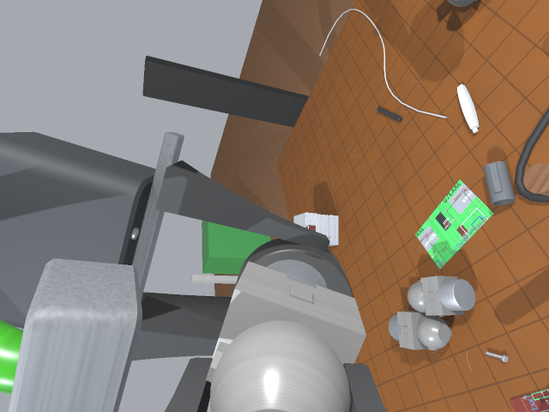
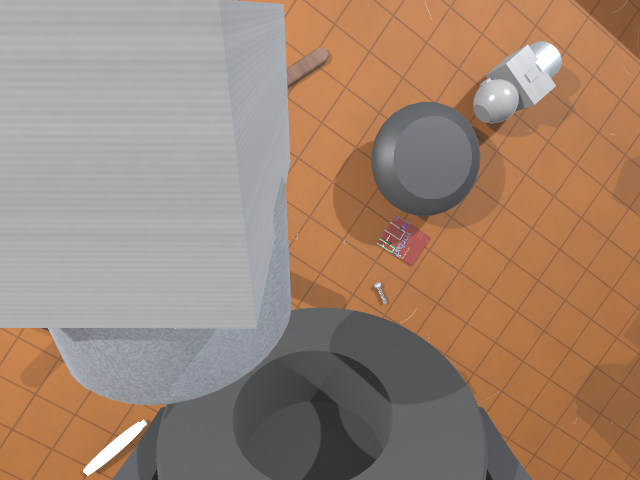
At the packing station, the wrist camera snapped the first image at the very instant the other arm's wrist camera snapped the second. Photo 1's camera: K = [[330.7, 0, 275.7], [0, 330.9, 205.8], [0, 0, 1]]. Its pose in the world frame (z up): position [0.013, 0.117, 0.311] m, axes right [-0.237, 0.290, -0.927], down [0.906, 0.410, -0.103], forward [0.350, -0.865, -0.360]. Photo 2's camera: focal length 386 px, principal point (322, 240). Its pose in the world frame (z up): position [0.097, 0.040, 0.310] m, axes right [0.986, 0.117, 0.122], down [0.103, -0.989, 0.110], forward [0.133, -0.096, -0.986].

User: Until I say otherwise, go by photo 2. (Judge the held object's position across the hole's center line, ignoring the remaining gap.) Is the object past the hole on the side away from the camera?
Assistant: No
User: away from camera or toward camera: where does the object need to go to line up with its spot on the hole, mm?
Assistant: away from camera, 2.7 mm
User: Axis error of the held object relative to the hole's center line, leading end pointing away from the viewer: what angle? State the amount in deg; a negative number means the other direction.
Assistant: 4
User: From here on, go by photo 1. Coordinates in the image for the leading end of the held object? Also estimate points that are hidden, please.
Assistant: (290, 294)
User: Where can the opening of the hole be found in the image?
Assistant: (291, 304)
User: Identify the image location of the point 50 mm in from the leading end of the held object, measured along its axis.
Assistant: (280, 387)
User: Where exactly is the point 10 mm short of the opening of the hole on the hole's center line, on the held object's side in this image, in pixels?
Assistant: (291, 315)
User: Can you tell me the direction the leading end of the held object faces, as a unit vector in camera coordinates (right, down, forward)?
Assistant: [0.09, -0.18, 0.98]
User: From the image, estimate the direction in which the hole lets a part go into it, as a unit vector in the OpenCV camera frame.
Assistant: [0.03, -0.20, 0.98]
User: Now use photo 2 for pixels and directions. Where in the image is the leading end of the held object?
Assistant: (187, 317)
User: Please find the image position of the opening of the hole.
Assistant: (313, 406)
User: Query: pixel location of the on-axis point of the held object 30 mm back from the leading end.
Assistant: (133, 91)
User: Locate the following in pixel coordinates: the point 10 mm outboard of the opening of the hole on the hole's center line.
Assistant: (312, 367)
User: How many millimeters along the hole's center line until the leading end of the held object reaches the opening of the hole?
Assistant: 26.1 mm
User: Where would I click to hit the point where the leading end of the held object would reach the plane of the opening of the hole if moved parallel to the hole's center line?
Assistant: (211, 439)
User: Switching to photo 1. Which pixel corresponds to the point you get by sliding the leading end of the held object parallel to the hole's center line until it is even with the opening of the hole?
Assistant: (289, 268)
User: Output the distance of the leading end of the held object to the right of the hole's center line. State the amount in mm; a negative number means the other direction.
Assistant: -0.1
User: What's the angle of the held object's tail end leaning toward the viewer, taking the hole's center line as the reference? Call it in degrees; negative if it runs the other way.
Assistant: 1
